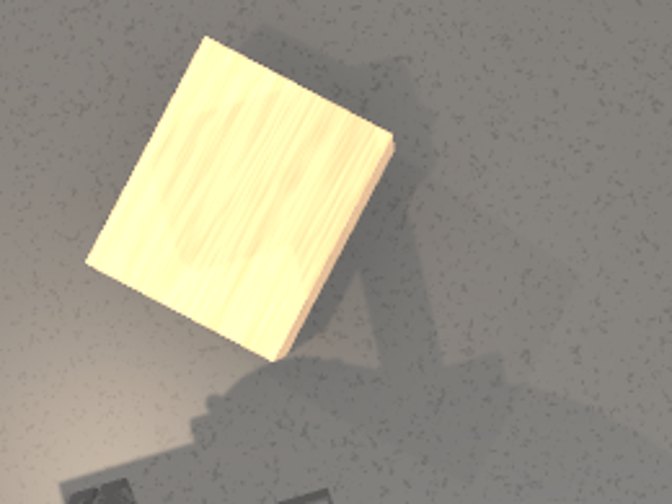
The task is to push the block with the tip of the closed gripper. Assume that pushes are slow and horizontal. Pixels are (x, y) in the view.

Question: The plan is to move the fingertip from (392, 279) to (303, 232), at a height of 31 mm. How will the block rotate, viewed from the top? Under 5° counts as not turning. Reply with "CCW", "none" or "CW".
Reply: none
